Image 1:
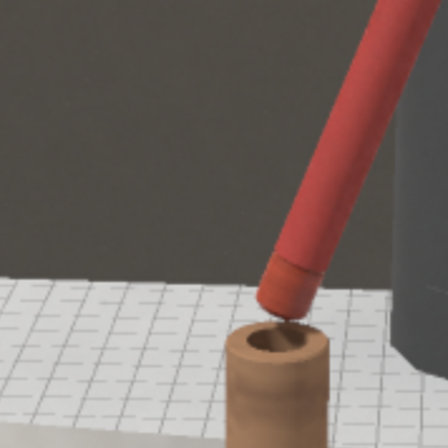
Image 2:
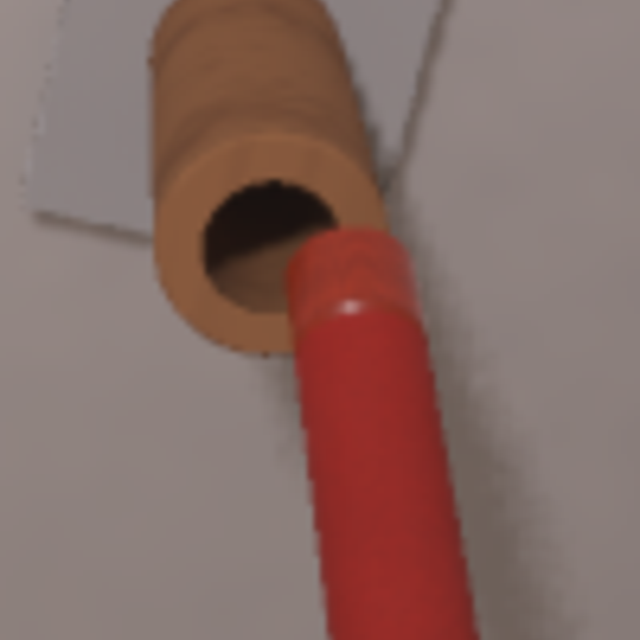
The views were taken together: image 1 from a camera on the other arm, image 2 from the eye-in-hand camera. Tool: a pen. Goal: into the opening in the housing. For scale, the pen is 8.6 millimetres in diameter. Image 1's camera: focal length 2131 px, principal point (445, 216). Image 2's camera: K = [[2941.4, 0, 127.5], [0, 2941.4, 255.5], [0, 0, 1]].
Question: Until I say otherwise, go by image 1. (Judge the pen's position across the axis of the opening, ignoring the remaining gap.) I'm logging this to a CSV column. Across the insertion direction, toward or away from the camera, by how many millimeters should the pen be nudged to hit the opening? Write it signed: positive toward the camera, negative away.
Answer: 4.9

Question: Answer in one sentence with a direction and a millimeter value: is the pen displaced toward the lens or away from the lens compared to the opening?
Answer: It is displaced 4.9 mm away from the lens.

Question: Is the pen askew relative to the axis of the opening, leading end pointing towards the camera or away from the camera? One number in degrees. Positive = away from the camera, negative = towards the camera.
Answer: -4

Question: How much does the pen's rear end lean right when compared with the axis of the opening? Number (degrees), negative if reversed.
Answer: 21

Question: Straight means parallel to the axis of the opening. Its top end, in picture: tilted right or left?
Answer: right

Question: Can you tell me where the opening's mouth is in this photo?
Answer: (277, 339)

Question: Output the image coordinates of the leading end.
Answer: (278, 311)

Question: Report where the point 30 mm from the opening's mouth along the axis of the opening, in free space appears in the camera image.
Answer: (279, 152)

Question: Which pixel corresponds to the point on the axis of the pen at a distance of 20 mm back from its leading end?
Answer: (327, 195)

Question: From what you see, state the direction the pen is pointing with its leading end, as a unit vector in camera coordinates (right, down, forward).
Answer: [-0.39, 0.89, 0.23]

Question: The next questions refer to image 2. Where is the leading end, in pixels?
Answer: (348, 266)

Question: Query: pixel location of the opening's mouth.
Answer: (272, 248)

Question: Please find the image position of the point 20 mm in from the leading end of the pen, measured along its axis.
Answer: (380, 482)

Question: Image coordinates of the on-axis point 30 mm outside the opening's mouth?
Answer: (296, 420)

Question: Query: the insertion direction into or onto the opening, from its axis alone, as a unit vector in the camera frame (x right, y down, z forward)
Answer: [0.00, -0.33, 0.94]

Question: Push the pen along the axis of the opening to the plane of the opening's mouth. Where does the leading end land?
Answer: (345, 253)

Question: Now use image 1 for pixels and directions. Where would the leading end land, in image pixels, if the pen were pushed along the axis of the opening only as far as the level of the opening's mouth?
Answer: (278, 327)
